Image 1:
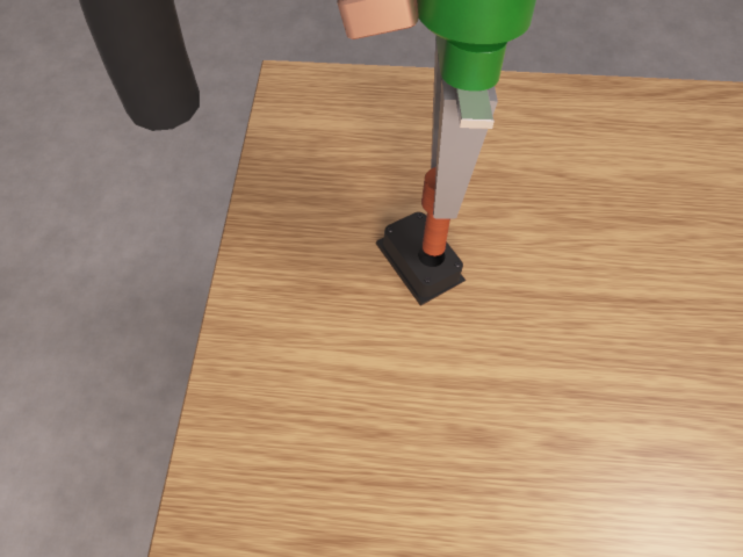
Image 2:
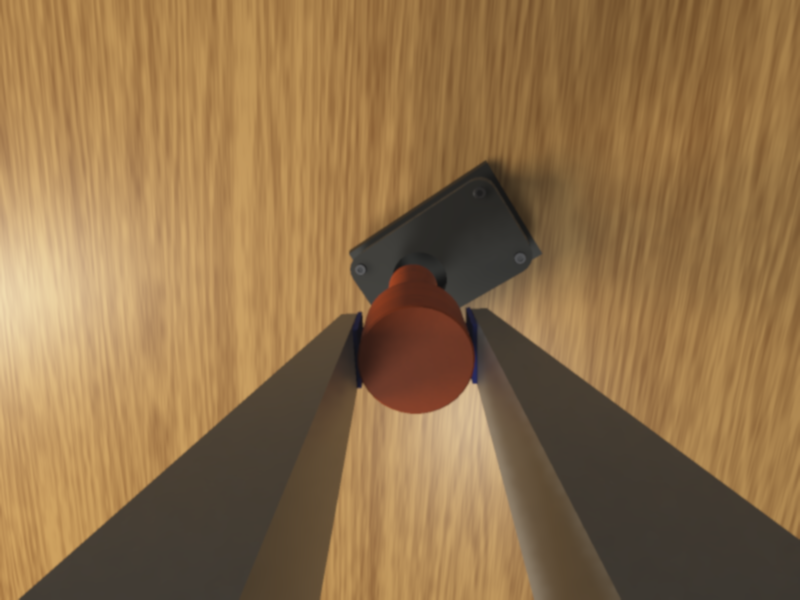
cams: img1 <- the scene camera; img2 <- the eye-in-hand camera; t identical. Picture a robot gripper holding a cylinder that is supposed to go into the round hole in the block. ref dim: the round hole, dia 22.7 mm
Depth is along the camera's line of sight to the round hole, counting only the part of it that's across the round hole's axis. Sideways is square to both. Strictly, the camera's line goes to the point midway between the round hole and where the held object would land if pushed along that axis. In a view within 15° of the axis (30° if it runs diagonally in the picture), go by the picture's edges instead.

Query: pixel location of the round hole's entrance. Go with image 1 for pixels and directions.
(431, 255)
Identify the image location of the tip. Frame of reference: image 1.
(433, 247)
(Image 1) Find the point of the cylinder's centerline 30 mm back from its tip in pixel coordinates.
(437, 221)
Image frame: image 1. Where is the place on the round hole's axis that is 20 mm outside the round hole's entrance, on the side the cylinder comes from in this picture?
(434, 241)
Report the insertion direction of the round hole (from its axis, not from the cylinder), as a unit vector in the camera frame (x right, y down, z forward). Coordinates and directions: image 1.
[-0.05, 0.51, 0.86]
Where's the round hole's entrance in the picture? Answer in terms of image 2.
(419, 279)
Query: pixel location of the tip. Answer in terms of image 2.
(412, 287)
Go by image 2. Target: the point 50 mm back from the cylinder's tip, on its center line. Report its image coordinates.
(414, 330)
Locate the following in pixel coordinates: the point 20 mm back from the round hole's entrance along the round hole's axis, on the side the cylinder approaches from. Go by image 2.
(412, 292)
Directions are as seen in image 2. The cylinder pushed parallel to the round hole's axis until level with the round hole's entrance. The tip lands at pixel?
(417, 279)
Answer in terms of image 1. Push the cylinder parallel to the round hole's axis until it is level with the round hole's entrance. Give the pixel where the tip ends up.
(431, 256)
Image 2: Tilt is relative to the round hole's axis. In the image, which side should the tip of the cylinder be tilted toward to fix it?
Right
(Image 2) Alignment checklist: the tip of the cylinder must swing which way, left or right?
right
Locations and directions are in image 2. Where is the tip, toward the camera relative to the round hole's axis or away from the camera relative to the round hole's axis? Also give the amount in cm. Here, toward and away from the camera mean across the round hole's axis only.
away, 0.04 cm
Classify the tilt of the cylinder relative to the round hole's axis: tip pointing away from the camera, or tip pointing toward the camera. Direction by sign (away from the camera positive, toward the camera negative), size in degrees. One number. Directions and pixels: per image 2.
5
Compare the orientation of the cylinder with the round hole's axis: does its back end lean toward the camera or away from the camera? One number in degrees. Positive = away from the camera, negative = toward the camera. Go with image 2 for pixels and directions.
-5
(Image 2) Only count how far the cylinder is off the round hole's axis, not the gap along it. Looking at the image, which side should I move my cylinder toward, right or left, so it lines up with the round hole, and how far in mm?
Right, 0.8 mm
